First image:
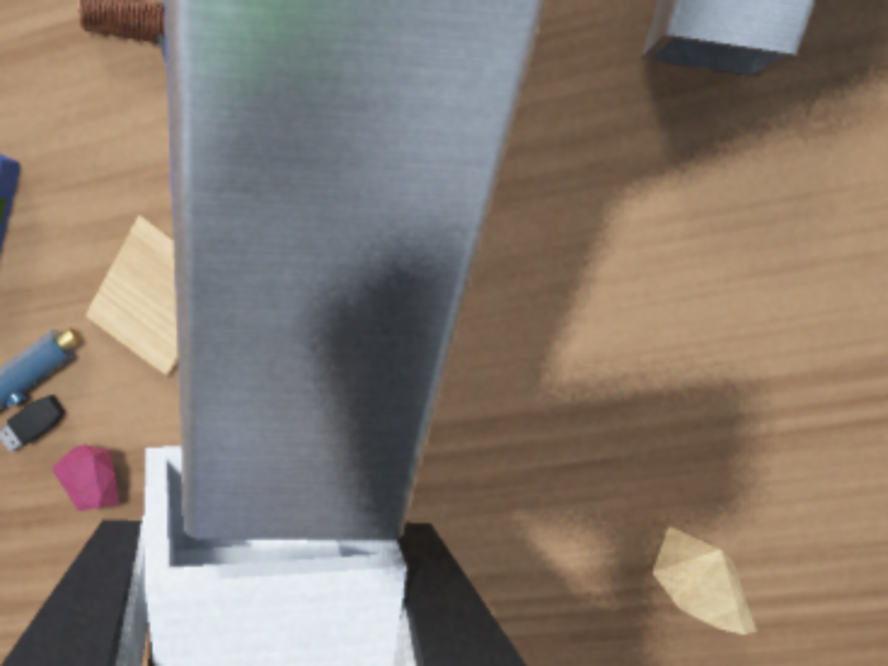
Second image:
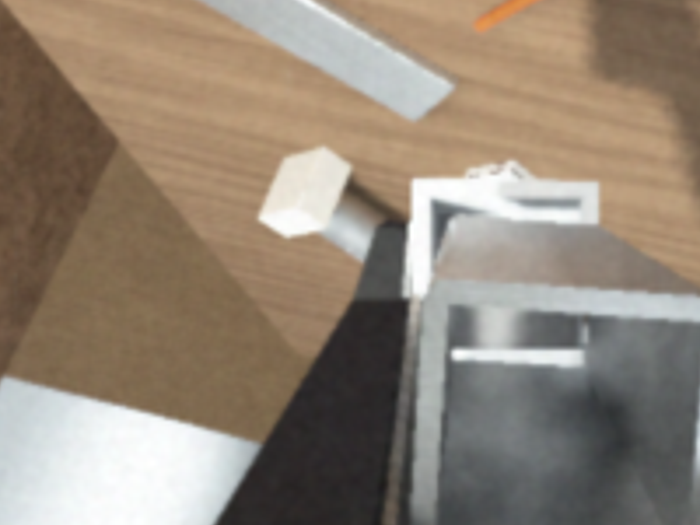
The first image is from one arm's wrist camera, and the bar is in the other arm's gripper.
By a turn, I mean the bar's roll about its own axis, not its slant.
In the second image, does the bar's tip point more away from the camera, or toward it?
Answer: away

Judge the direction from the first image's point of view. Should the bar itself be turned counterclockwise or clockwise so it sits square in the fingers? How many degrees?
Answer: 5° counterclockwise
